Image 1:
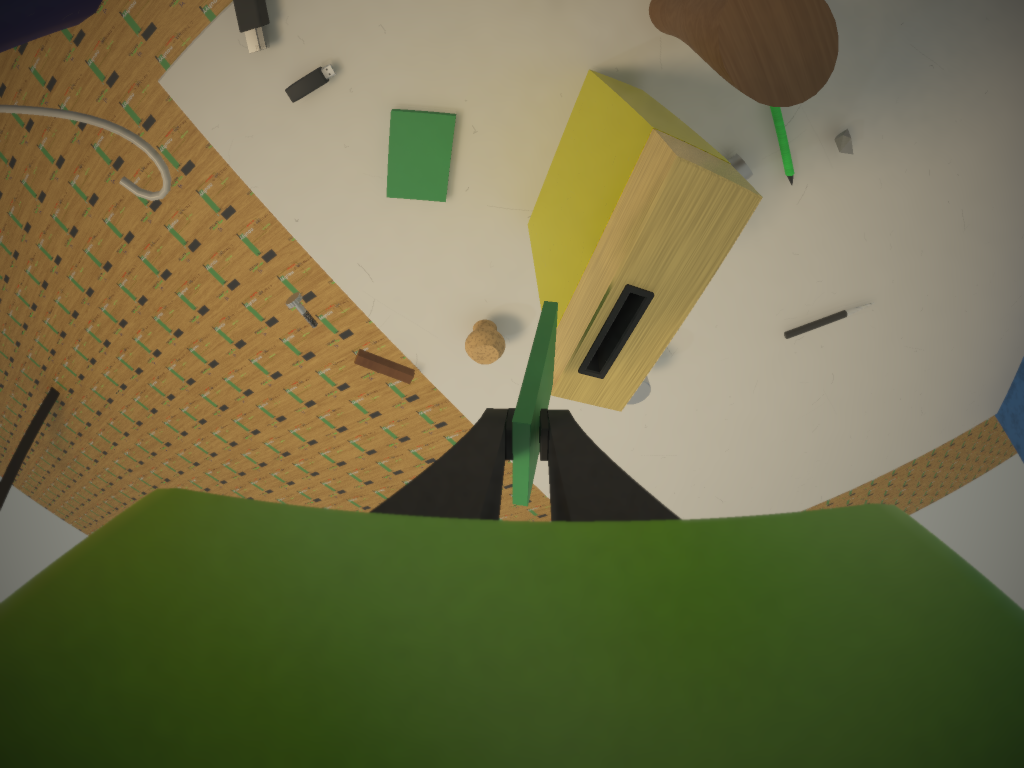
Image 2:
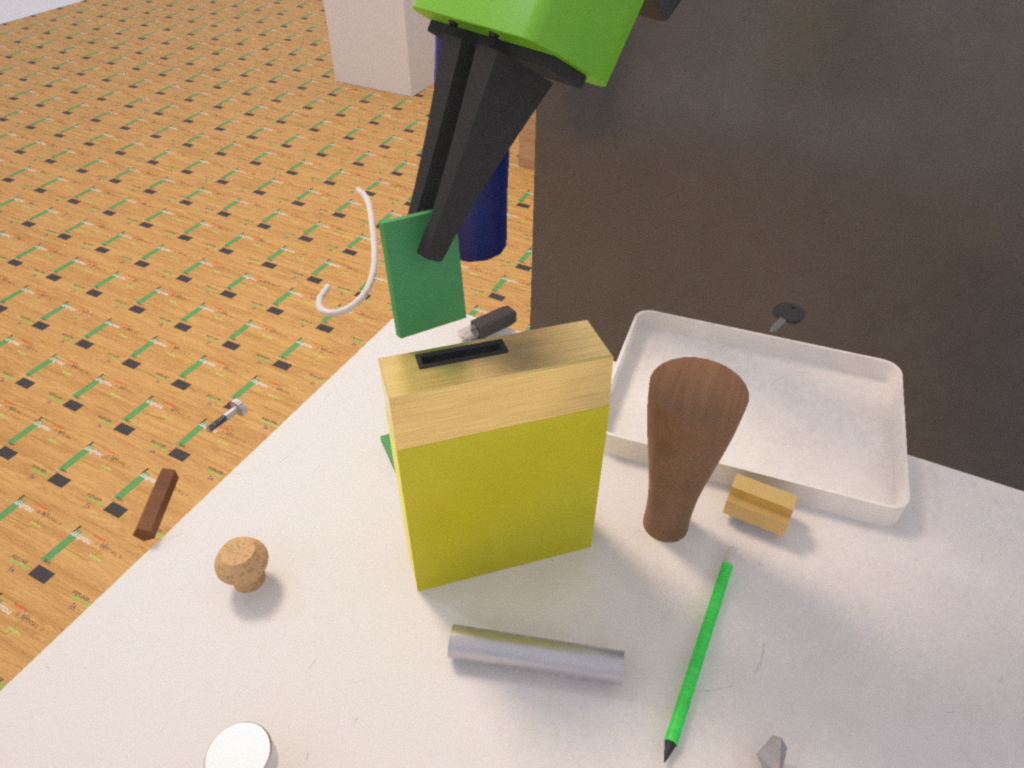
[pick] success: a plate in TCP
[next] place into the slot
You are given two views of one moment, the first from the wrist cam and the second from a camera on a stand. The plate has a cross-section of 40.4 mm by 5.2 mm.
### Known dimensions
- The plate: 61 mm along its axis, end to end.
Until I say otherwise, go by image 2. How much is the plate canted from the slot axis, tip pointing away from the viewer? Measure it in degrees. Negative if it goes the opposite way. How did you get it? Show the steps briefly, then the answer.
If it were straight, the plate would be seen about 57° from end-on
It's seen about 67° from end-on
Its tail end leans 67 - 57 = 10° away from the viewer, so its tip points toward the viewer
So: -10

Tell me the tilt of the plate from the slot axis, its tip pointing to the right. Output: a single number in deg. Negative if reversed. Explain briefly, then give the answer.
Tip at [432, 326]
50 mm back along its center line: [420, 236]
If it were straight, that would be at [423, 242]
The difference has a component of 3.2 px to the left
At about 2.01 px/mm, that's 3.2 / 2.01 = 1.6 mm
Its tail end leans asin(1.6 / 50) = 2° that way, so its tip points to the right
So: +2

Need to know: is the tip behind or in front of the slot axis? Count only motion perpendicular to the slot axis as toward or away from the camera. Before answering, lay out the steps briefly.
Image 2: tip at [432, 326], slot at [461, 352]
Image 1: tip at [548, 344], slot at [614, 336]
Let g be the gap along the axis, d the offset away from image 2's camera, and s the offset to the right in image 2
s ≈ -14.4 mm
In image 2 it looks 15.1 mm out along the axis: 0.81 g + 0.58 d + 0.01 s = 15.1
In image 1 it looks -2.0 mm out along the axis: 0.66 g - 0.53 d - 0.53 s = -2.0
Solving: g = 3.1 mm, d = 22.0 mm
So: Behind

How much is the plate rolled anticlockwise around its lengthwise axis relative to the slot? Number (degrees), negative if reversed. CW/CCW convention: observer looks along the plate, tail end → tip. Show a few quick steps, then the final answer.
Across its tip, its midline runs from [398, 337] to [464, 316]
Matched to the slot, that would run from [395, 333] to [468, 320]
So it's rolled about 18° anticlockwise
So: +18

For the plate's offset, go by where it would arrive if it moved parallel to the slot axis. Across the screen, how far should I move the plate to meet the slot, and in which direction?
14.4 mm to the right

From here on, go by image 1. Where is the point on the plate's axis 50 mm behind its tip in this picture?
[527, 440]

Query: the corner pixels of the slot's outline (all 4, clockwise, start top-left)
[630, 293], [645, 298], [600, 373], [586, 369]

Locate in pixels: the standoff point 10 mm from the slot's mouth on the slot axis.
[618, 352]

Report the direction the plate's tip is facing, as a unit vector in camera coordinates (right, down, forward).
[0.19, -0.65, 0.74]

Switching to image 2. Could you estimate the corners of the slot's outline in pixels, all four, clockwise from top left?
[421, 356], [498, 342], [501, 348], [423, 363]

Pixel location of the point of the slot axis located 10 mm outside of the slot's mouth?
[460, 336]

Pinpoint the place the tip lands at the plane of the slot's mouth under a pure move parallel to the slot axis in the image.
[432, 331]

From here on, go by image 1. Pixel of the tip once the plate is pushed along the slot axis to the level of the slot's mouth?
[548, 339]
